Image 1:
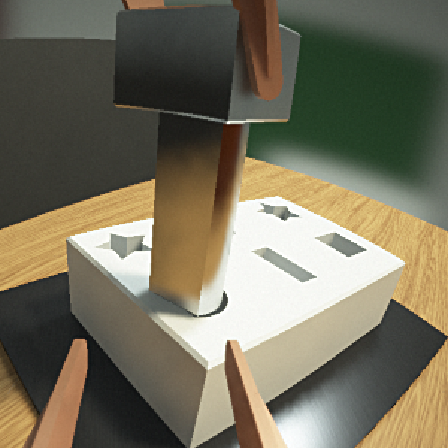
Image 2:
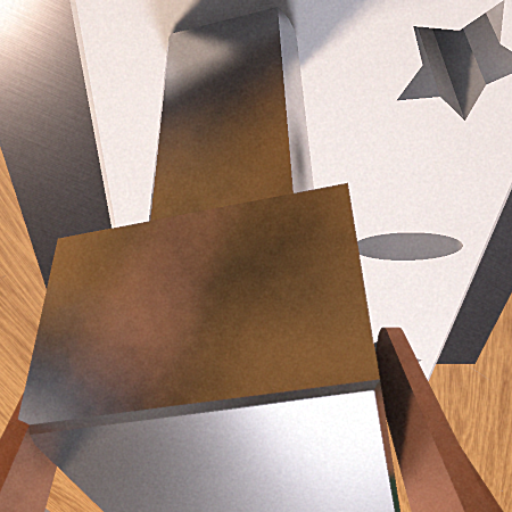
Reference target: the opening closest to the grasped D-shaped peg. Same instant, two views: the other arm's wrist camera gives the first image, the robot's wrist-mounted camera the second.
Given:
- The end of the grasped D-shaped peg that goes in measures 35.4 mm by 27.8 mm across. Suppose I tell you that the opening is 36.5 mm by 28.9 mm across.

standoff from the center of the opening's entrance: 1 mm
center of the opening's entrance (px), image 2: [232, 65]

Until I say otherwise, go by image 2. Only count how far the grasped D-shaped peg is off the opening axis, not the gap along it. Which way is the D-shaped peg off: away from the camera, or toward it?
toward

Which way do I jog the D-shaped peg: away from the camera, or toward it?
away
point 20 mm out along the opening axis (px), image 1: [196, 259]
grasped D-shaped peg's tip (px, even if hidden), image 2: [232, 52]
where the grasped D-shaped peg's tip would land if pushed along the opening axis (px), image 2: [232, 50]
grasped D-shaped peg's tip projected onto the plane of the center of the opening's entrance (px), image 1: [184, 297]

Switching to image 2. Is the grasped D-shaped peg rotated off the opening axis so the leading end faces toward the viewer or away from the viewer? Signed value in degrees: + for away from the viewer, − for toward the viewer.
0

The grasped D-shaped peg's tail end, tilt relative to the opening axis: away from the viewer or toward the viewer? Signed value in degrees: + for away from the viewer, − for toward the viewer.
0
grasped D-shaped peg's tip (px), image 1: [184, 296]

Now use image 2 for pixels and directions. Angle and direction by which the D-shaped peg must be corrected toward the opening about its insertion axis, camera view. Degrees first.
15° clockwise

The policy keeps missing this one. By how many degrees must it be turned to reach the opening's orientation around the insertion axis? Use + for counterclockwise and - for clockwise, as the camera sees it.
-15°
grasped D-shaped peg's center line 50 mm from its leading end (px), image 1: [196, 197]
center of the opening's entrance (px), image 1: [192, 295]
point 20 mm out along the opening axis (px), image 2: [232, 108]

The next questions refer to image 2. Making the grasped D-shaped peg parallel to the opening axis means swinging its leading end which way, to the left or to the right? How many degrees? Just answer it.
0 degrees
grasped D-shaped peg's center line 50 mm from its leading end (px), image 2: [232, 173]
